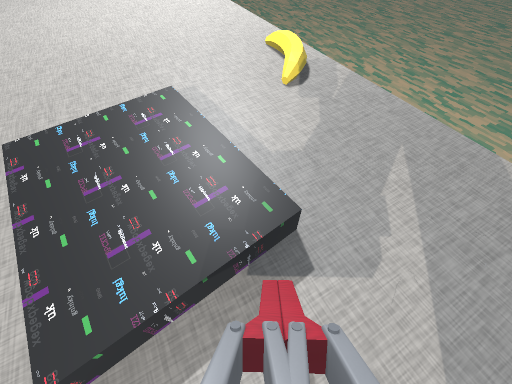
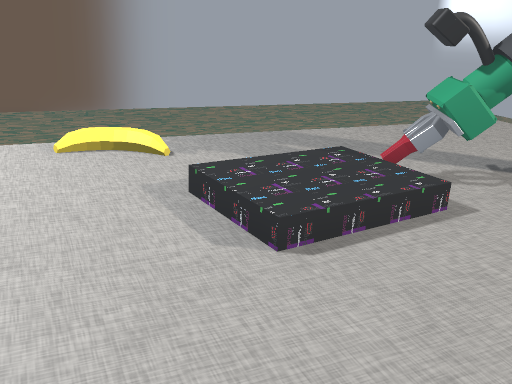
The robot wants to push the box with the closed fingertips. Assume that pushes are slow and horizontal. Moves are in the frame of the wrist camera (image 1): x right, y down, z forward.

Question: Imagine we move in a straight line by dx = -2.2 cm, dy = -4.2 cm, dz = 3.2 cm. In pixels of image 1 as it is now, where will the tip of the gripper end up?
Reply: (242, 215)

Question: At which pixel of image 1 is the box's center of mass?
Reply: (140, 184)

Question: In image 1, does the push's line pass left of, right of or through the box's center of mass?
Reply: Right of it

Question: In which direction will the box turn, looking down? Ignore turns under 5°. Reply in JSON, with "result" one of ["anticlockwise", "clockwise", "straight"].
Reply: {"result": "anticlockwise"}
